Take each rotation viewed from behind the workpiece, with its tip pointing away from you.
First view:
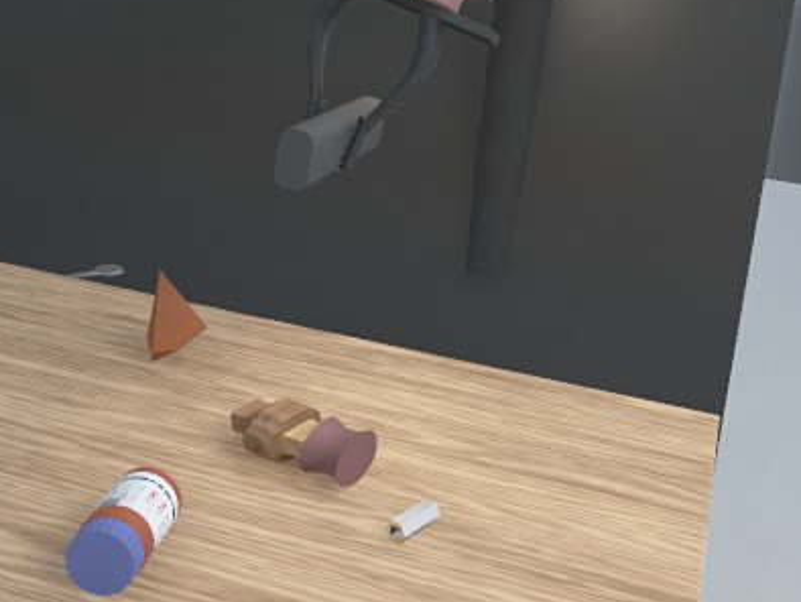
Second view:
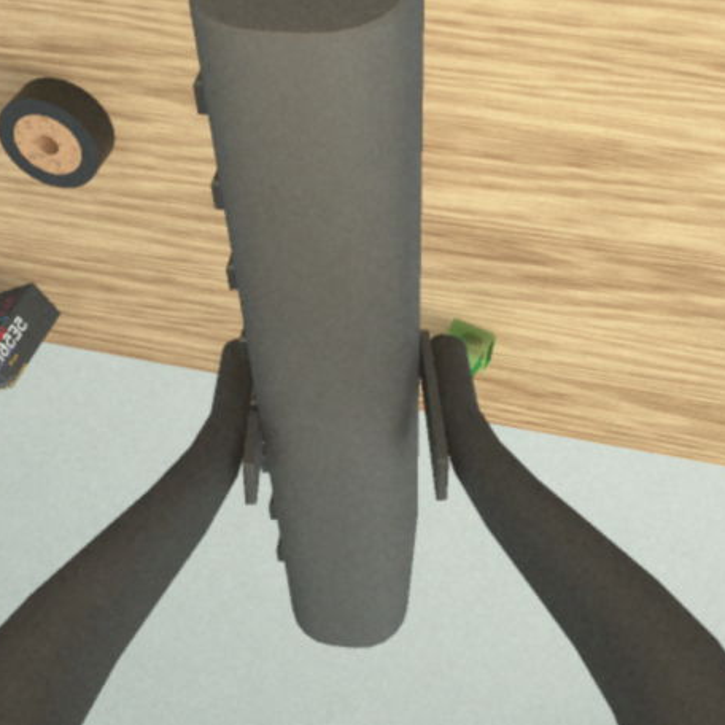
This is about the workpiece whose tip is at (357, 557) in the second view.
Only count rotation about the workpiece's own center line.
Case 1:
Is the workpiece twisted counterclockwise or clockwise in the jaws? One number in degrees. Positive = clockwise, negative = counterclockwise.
9

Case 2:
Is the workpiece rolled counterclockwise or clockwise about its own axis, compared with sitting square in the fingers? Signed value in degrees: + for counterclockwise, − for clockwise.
-9

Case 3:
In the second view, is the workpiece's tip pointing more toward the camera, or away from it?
away
